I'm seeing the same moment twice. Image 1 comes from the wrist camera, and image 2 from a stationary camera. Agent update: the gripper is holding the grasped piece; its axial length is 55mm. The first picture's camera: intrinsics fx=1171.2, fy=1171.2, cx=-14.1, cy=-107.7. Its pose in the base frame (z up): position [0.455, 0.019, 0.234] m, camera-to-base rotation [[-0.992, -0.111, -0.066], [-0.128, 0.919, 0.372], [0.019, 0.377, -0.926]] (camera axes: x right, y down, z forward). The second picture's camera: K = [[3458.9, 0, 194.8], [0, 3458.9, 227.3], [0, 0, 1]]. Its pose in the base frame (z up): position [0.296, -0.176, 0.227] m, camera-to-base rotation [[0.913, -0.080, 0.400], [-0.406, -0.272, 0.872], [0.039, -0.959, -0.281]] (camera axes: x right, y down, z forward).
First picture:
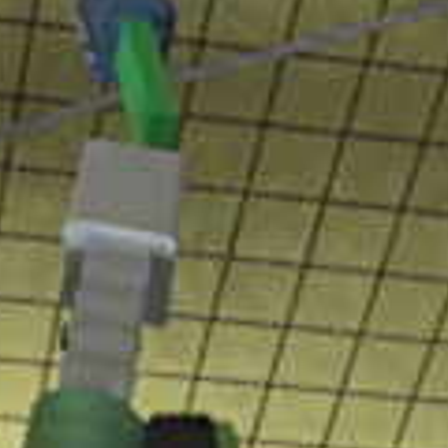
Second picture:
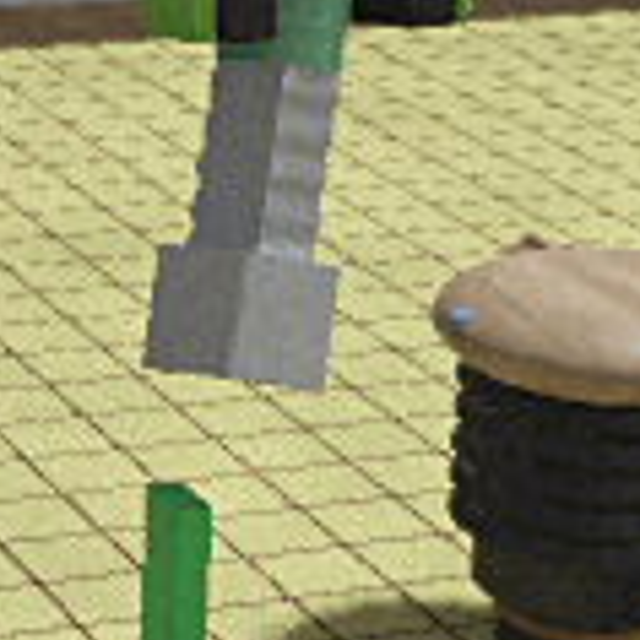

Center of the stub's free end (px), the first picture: [159, 141]
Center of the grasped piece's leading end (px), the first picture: [133, 191]
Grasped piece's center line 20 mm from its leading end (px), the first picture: [105, 343]
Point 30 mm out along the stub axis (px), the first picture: [207, 316]
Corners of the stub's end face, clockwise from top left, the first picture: [150, 113], [180, 116], [168, 168], [139, 165]
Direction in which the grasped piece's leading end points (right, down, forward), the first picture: [0.24, -0.56, 0.79]
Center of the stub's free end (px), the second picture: [178, 495]
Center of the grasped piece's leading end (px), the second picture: [231, 380]
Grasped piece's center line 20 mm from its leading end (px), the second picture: [262, 166]
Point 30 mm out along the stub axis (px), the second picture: [191, 184]
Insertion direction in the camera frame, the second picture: [-0.04, 0.96, 0.28]
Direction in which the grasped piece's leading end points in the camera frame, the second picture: [-0.15, 0.99, -0.04]
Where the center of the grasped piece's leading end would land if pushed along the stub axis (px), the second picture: [226, 490]
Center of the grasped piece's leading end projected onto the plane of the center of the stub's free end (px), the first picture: [121, 136]
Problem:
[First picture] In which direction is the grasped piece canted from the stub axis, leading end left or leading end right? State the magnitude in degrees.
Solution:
18° right
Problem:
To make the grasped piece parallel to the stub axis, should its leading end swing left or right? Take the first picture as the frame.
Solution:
Left
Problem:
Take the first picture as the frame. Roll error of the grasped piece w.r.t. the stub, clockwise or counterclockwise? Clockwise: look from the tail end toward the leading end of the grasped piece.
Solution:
Counterclockwise
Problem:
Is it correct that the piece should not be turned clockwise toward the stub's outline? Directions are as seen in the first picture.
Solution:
No
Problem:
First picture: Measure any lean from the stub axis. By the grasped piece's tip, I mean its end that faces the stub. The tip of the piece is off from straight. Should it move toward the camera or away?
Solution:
away
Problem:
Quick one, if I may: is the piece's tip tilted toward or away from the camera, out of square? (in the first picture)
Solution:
Toward
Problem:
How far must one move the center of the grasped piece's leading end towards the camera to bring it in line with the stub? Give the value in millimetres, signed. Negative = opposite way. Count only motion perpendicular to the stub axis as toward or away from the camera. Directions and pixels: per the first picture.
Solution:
-1.9
